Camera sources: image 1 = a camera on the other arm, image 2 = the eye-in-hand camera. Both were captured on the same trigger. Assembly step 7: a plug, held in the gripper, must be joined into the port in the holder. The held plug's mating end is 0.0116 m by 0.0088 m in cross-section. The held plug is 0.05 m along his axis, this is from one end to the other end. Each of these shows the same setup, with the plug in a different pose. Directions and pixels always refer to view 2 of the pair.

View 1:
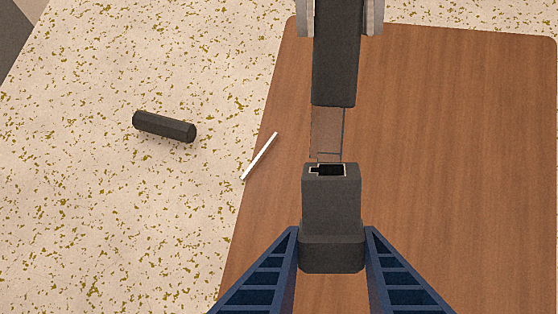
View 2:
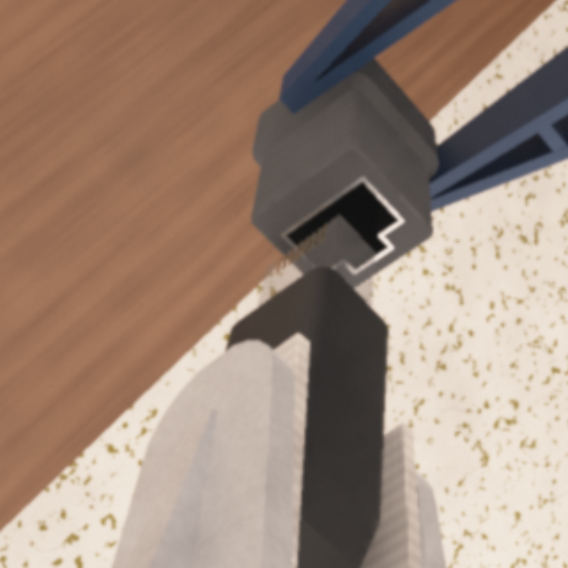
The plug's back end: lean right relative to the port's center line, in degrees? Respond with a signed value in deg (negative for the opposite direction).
-2.4

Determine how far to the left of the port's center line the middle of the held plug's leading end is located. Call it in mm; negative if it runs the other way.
2

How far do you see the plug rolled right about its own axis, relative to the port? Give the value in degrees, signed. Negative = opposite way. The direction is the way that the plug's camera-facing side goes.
-0.8

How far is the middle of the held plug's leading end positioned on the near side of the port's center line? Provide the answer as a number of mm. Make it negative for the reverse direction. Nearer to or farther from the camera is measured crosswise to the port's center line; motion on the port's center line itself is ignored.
-3

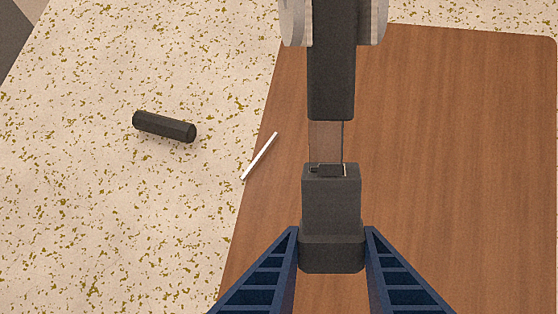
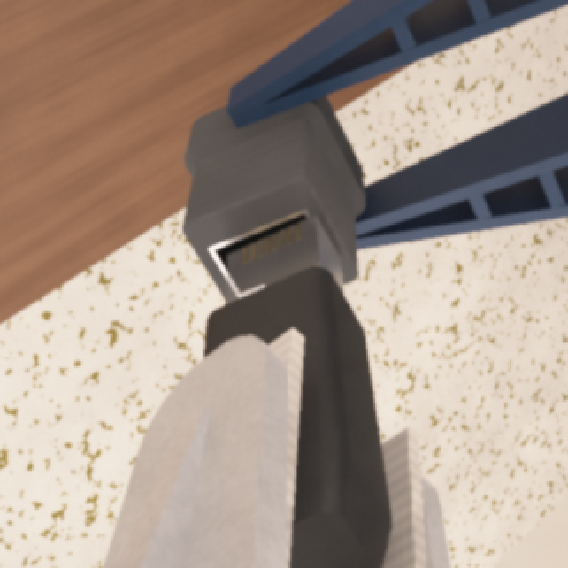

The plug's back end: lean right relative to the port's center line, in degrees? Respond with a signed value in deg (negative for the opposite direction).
2.3

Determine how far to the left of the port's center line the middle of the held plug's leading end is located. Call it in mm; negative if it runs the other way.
-1

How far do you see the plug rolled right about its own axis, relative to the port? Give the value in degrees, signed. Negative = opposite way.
-1.2

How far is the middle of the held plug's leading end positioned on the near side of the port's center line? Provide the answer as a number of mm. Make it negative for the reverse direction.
0

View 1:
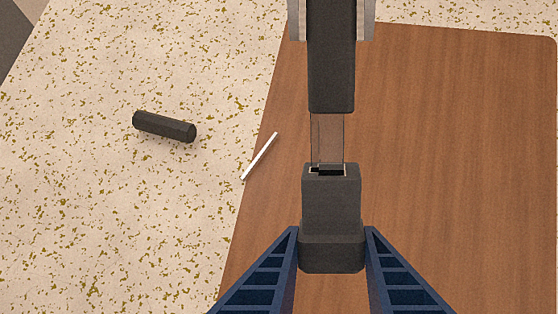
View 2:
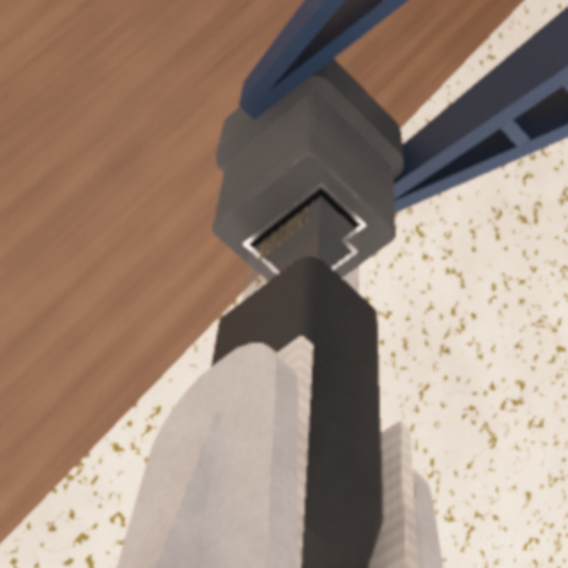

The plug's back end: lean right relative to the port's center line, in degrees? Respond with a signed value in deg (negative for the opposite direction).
0.0

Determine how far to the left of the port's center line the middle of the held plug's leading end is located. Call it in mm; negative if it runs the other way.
0

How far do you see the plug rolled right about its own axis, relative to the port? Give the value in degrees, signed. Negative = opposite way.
0.0

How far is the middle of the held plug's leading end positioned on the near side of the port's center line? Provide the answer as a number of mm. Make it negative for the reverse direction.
0

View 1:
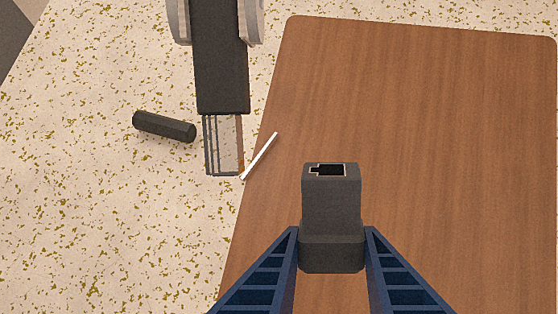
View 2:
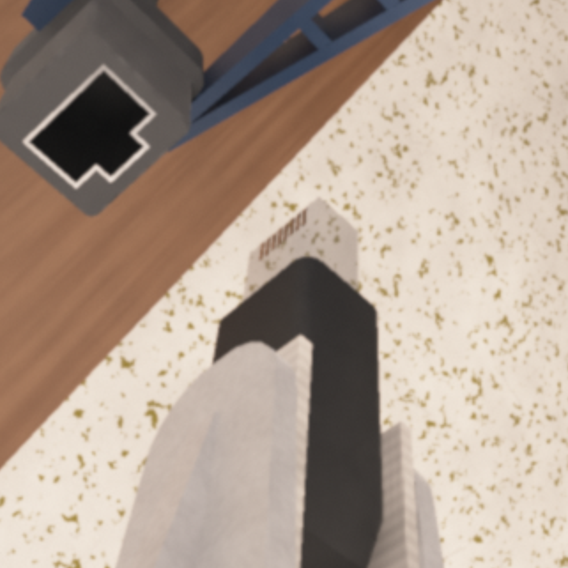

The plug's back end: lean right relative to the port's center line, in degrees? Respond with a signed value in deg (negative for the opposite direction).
-6.5

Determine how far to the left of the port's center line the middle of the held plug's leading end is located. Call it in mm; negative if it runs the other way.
-24

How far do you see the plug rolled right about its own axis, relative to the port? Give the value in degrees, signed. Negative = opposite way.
-2.4

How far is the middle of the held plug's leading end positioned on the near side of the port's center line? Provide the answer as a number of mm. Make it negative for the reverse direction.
-13
